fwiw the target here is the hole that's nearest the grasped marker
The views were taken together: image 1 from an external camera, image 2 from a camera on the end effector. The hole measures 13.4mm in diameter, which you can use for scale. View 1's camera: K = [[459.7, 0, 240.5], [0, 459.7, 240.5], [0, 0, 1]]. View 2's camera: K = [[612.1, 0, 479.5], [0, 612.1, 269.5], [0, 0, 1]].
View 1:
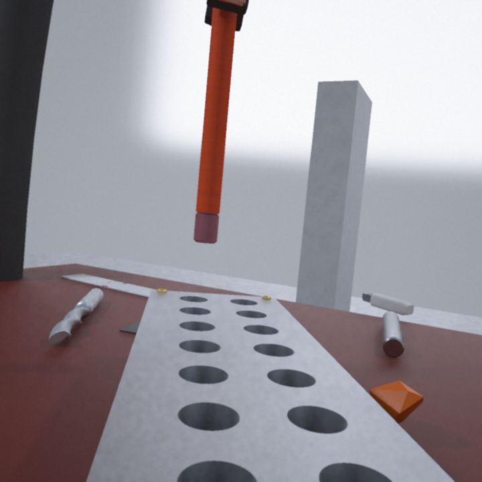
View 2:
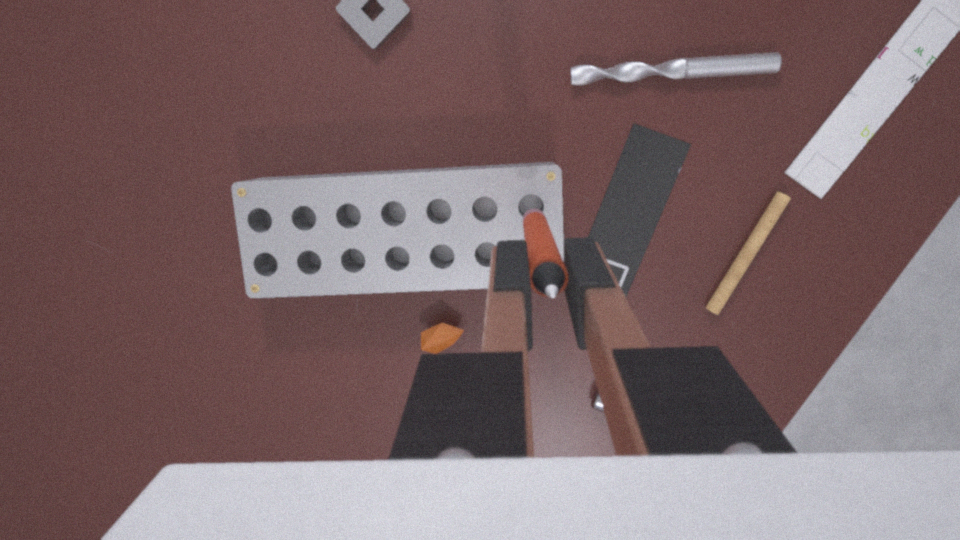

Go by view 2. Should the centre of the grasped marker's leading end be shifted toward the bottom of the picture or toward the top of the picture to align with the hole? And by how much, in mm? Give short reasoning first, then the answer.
Leading end at (534, 220), hole at (531, 207)
Gap along the axis ≈ 27.2 mm
Pushed straight in, it lands at (532, 212)
Its miss has a component of 5.9 px toward the bottom of the picture
Scale that way ≈ 1.92 px/mm
Offset = 5.9 / 1.92 = 3.1 mm
So: 3.1 mm up

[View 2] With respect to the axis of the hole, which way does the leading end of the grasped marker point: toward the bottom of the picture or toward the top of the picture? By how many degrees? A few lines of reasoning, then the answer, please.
Leading end at (534, 220)
50 mm back along its center line: (538, 237)
If it were straight, that would be at (538, 237)
The difference has a component of 0.0 px toward the top of the picture
At about 2.49 px/mm, that's 0.0 / 2.49 = 0.0 mm
Its tail end leans asin(0.0 / 50) = 0° that way
So: 0 degrees
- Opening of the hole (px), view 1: (193, 299)
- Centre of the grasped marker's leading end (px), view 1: (205, 242)
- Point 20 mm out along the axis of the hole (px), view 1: (197, 257)
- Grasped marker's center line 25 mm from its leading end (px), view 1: (209, 189)
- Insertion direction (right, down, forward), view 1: [-0.09, 0.99, 0.07]
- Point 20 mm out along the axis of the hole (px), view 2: (532, 211)
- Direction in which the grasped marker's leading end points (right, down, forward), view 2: [0.05, -0.22, 0.97]
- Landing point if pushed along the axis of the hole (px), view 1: (200, 299)
